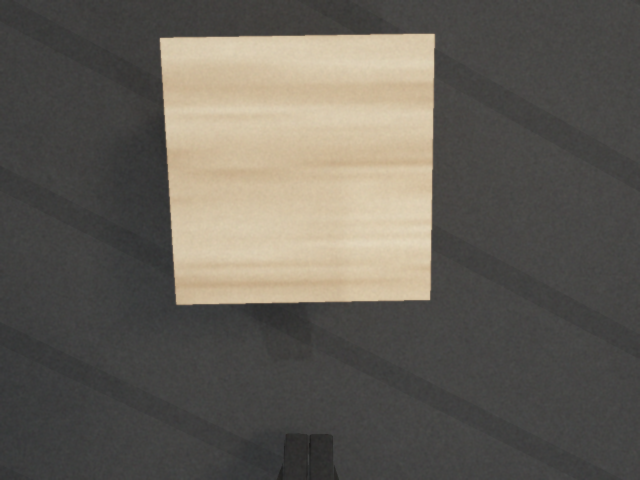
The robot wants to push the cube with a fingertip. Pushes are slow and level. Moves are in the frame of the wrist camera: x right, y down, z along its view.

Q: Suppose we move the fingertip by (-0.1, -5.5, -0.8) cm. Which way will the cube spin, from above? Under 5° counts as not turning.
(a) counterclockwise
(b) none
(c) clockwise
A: b
